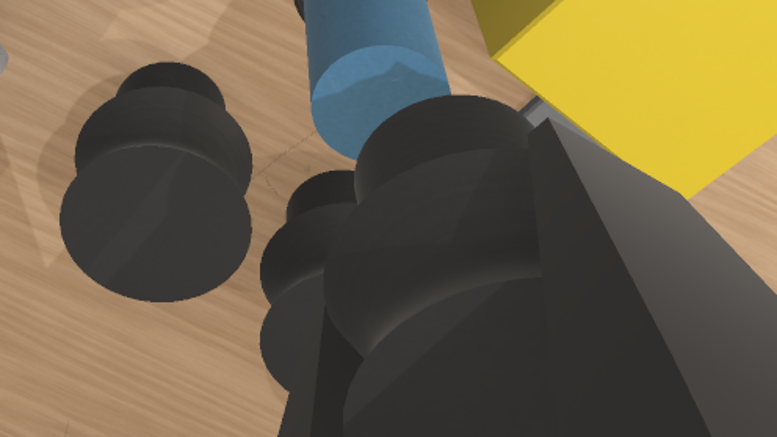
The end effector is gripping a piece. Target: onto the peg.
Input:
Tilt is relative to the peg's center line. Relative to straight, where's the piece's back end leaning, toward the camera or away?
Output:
It's leaning away from the camera.
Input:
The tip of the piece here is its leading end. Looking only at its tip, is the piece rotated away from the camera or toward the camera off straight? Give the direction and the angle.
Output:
Toward the camera, 2°
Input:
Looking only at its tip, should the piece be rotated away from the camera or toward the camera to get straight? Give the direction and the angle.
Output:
Away from the camera, 2°
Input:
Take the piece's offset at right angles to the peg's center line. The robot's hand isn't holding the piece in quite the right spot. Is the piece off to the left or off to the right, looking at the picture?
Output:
It's off to the right.
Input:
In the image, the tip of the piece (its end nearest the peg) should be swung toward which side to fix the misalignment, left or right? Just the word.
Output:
right
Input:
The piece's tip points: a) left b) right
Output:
a
